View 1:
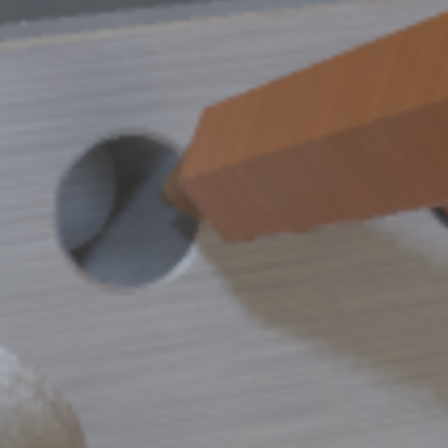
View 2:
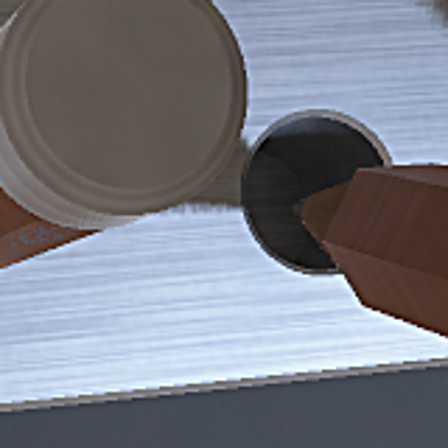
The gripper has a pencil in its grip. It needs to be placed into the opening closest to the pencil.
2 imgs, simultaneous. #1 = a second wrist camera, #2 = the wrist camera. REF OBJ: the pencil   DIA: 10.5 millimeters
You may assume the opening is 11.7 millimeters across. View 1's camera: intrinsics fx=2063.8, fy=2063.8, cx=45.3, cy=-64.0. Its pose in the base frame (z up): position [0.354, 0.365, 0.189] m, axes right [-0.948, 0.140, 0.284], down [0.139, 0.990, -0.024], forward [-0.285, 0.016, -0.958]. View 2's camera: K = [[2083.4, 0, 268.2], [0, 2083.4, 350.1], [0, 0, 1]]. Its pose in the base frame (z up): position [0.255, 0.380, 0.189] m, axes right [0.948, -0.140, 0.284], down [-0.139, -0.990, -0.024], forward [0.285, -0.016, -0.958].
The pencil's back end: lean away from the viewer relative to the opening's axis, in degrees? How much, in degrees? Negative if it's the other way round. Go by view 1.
-5
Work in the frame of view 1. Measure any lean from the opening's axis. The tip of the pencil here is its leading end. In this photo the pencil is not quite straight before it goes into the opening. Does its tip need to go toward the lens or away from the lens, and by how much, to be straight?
Toward the lens, 5°
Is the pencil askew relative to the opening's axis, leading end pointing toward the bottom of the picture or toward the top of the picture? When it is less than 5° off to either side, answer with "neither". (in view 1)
down
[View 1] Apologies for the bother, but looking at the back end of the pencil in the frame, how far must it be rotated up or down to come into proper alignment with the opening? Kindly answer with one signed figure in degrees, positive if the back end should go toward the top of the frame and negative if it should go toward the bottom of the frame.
-9°
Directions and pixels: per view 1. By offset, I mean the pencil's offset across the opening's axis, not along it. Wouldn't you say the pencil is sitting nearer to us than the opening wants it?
No
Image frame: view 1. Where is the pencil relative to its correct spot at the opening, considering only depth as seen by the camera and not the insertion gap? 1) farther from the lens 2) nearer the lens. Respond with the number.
1
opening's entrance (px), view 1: (132, 211)
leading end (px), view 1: (165, 195)
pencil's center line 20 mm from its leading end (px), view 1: (254, 169)
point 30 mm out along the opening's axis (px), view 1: (287, 261)
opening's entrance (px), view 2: (320, 192)
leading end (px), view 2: (299, 207)
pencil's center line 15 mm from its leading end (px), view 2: (373, 227)
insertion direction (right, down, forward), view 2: [-0.28, 0.02, 0.96]
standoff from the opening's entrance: 1.6 mm
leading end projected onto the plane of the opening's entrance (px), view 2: (293, 209)
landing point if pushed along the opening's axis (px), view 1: (158, 193)
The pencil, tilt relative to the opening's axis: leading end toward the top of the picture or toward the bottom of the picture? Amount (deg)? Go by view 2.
11° up
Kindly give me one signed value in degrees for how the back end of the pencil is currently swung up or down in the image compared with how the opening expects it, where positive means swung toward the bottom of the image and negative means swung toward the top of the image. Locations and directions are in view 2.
+11°
